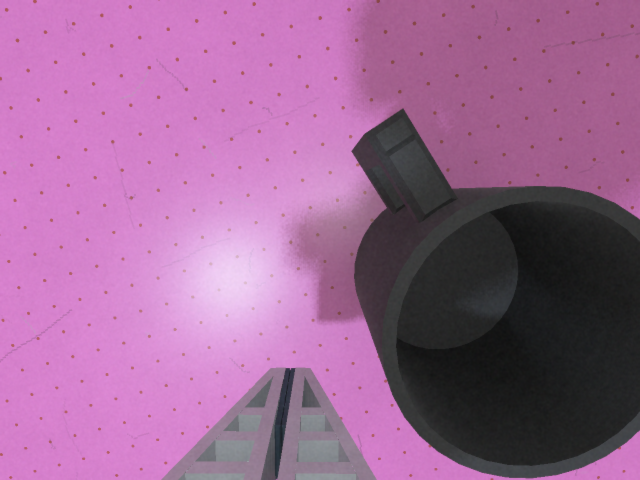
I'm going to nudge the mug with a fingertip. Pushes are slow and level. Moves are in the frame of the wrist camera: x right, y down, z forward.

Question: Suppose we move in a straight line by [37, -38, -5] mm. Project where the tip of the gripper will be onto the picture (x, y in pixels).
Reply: [411, 268]

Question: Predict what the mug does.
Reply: It slides, and turns clockwise by about 25° (seen from above).
